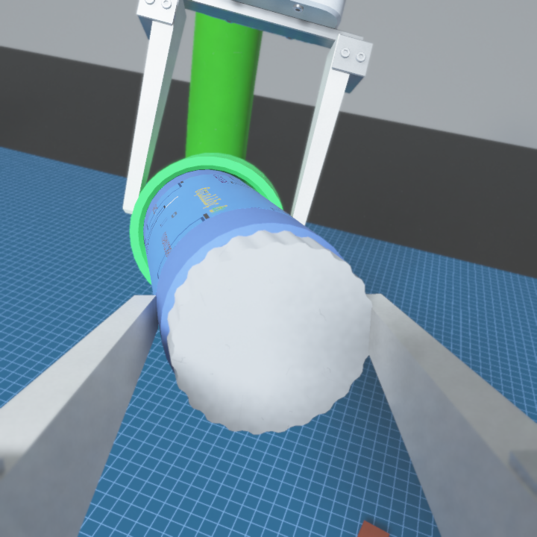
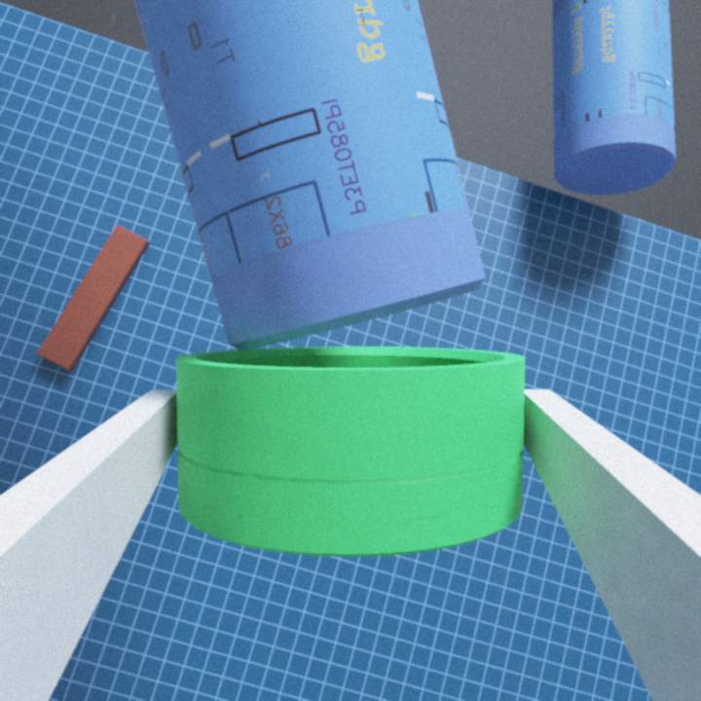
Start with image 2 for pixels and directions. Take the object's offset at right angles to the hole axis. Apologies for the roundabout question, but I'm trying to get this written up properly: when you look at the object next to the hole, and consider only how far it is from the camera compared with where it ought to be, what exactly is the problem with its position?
It's too close to the camera

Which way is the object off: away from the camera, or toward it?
toward

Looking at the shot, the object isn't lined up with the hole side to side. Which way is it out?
Right

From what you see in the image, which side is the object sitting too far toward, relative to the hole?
The right

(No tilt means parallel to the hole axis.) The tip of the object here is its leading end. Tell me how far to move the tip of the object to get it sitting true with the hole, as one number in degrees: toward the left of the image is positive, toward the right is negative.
15°

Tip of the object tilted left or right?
Right

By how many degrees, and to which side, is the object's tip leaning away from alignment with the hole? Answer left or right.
15 degrees, right
